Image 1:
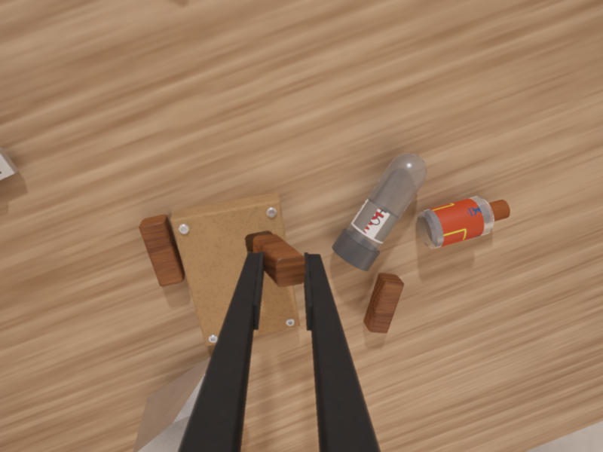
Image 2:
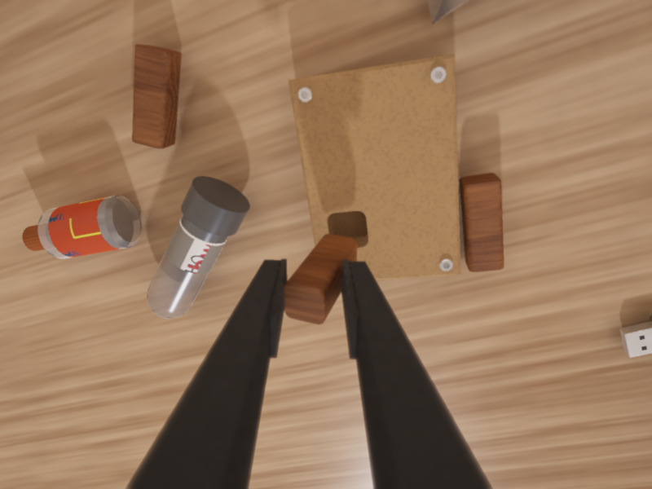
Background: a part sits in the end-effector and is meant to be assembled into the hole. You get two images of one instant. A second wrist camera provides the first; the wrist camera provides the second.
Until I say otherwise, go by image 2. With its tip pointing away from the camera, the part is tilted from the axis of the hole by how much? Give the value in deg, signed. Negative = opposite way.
-8.5
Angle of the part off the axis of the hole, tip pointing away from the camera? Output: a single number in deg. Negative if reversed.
-8.5
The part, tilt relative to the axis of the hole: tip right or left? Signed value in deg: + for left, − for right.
-10.7
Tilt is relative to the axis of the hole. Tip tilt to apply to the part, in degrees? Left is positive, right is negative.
+10.7°
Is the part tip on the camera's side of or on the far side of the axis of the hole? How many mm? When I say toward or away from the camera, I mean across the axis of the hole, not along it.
Far side, 4 mm
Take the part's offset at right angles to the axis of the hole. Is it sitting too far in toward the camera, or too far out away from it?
Too far out away from it
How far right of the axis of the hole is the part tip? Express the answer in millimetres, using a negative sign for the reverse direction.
-1
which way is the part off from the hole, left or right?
left
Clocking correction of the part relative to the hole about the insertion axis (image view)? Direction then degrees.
CCW 9.2 deg
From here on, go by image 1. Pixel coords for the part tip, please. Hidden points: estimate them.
[265, 247]
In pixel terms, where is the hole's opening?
[260, 245]
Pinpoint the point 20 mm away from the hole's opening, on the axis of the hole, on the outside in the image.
[264, 262]
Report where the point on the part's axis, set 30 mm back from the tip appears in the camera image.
[287, 267]
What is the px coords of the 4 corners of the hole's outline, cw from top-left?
[243, 235], [272, 229], [276, 255], [248, 260]
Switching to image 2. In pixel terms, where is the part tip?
[340, 251]
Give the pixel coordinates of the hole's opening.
[347, 230]
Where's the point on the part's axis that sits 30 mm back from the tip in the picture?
[309, 296]
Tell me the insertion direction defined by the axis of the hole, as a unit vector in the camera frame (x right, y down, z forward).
[0.15, -0.39, 0.91]
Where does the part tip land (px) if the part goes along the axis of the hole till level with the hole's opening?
[343, 239]
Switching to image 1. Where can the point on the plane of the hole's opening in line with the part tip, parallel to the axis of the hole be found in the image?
[263, 238]
